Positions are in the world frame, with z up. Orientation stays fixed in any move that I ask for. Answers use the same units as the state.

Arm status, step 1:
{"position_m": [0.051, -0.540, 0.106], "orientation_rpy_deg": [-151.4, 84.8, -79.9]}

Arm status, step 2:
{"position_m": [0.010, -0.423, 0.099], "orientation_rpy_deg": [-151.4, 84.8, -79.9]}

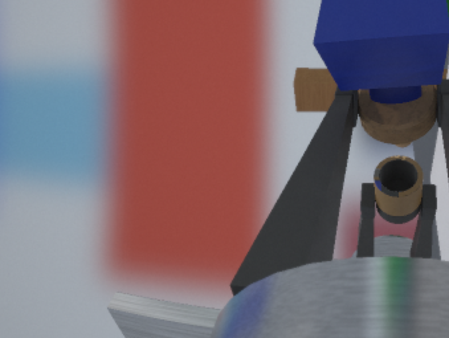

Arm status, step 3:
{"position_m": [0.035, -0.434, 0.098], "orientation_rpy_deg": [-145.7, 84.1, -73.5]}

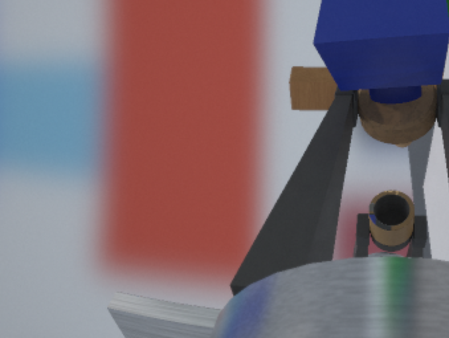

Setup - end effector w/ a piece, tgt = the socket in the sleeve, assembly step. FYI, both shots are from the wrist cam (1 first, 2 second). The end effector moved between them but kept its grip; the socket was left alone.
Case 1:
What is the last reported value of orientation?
[-145.7, 84.1, -73.5]
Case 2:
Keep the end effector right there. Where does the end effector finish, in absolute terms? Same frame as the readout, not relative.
[0.035, -0.434, 0.098]
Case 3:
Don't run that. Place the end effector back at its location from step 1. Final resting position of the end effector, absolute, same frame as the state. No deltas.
[0.051, -0.540, 0.106]
